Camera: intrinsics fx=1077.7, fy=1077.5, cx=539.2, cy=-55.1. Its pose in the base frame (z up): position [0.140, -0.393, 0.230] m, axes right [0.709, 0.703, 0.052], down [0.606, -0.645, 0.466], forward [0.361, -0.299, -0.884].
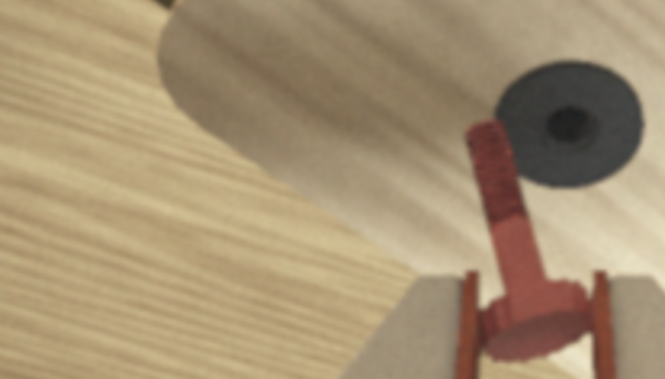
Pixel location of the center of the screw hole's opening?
[569, 130]

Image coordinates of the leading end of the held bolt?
[483, 130]

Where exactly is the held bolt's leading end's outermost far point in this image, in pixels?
[483, 142]

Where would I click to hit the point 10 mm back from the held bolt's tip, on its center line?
[510, 228]

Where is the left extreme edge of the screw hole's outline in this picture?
[546, 131]

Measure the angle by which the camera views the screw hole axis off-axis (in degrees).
38

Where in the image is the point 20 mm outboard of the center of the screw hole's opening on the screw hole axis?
[587, 281]

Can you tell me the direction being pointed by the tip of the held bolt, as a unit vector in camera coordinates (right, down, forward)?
[-0.26, -0.73, 0.63]

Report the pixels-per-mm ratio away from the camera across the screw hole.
8.2

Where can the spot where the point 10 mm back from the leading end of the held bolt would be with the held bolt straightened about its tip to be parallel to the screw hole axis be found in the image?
[484, 204]

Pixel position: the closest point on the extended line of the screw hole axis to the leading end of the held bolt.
[573, 162]

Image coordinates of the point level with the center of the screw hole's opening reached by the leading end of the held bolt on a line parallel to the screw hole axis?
[483, 99]

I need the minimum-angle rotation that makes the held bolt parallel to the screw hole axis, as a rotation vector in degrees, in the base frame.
[-6, -24, 0]

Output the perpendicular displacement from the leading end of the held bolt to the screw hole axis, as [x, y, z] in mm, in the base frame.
[8.7, 3.0, 0.0]

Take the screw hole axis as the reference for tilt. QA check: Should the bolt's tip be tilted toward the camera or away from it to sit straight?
The tip should be tilted 22° away from the camera.

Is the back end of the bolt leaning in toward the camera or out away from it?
away

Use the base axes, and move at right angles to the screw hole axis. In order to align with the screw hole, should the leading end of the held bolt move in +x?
Yes

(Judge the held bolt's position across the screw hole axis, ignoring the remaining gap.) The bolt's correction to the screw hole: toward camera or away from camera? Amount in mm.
Away from camera, 4.4 mm.

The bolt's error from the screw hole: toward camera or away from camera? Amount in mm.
Toward camera, 4.4 mm.

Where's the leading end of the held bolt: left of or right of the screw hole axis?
Left

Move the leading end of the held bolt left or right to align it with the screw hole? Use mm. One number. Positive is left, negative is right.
-8.1
